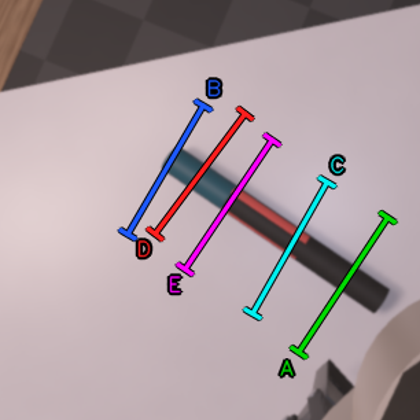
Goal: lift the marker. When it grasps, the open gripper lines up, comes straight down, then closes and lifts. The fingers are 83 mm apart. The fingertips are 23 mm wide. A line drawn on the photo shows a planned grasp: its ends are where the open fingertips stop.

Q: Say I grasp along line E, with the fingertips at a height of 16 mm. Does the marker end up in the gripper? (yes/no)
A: no
